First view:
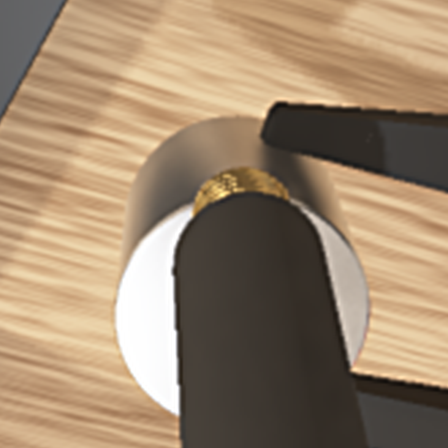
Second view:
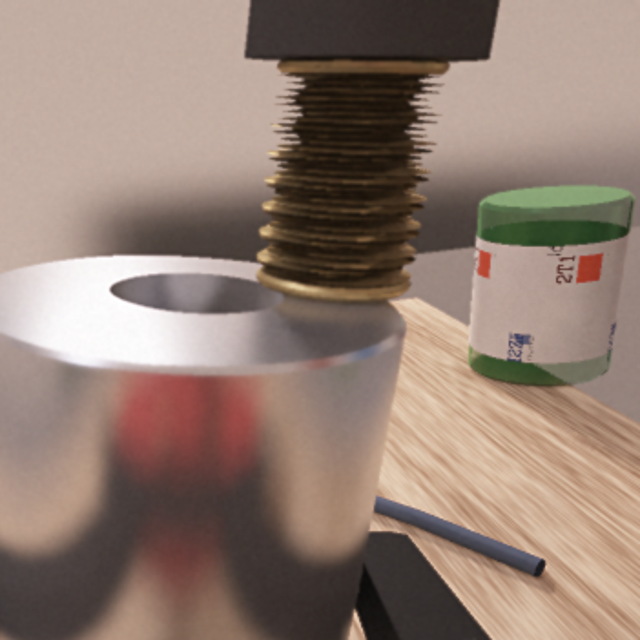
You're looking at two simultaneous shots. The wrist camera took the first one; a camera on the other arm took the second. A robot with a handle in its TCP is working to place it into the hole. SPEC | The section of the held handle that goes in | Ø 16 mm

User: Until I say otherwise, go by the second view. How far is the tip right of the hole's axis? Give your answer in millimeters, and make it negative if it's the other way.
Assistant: 13
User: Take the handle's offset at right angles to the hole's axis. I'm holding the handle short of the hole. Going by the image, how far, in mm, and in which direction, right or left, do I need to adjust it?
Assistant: 13 mm, left
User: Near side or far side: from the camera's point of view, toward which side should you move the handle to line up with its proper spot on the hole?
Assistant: Near side
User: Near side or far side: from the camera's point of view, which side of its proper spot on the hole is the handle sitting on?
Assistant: Far side
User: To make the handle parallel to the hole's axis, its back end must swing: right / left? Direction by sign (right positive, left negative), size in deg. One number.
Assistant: 0
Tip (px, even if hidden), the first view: (241, 215)
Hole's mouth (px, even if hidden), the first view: (230, 304)
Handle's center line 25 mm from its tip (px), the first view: (249, 277)
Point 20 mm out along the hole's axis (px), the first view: (235, 358)
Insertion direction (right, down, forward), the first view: [0.00, -0.56, 0.83]
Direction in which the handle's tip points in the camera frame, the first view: [0.01, -0.56, 0.83]
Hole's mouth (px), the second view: (194, 291)
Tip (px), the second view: (330, 284)
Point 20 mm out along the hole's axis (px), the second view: (210, 73)
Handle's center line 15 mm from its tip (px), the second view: (351, 131)
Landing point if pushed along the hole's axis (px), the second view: (330, 286)
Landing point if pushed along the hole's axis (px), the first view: (241, 215)
